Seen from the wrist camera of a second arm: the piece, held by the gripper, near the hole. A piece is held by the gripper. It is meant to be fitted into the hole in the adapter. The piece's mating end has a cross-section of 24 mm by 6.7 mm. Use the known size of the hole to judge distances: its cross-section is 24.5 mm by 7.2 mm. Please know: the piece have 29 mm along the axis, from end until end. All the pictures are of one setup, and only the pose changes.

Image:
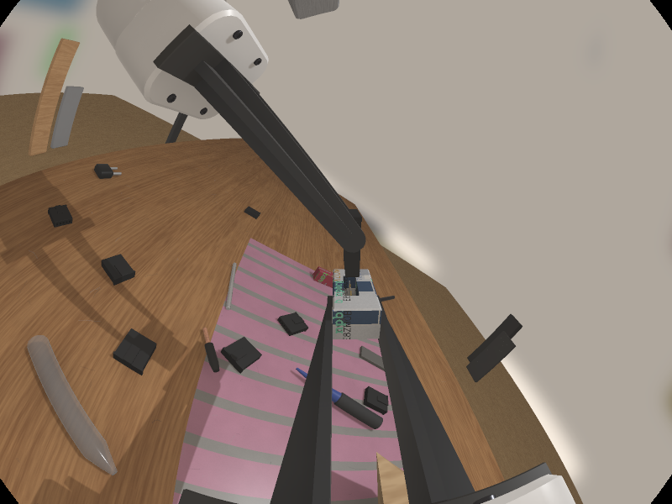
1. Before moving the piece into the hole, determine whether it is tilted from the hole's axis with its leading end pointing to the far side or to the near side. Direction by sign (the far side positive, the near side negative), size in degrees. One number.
0
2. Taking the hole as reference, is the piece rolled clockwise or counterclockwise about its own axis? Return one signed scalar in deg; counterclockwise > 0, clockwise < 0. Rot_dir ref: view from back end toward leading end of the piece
0
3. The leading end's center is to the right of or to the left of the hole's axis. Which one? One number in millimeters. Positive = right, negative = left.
0
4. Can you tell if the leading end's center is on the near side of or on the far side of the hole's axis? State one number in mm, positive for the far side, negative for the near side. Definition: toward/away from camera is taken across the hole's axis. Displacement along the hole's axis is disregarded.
0
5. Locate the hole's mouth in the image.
(350, 284)

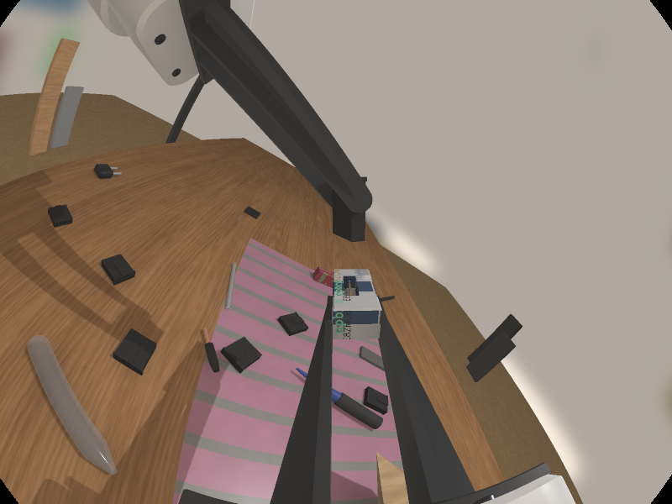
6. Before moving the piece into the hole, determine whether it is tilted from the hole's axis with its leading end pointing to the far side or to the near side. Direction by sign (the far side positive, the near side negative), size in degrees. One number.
-3
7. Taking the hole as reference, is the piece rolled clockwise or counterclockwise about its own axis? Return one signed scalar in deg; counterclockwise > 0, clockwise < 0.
21
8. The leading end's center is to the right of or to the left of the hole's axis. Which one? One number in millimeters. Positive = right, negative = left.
-2
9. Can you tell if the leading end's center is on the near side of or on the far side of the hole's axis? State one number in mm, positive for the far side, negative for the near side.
-2
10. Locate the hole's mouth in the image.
(350, 284)

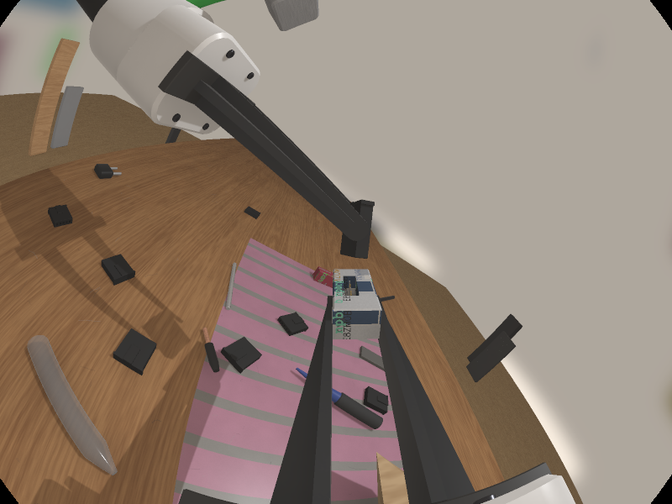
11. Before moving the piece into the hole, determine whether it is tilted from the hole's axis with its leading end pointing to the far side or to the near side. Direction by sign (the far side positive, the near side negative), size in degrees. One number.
-16
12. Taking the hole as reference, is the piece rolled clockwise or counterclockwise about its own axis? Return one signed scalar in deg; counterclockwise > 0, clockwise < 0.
16
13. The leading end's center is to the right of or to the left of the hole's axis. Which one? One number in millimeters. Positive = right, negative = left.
1
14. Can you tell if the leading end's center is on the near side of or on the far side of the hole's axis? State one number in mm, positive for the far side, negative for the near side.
7
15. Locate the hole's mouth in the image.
(350, 284)
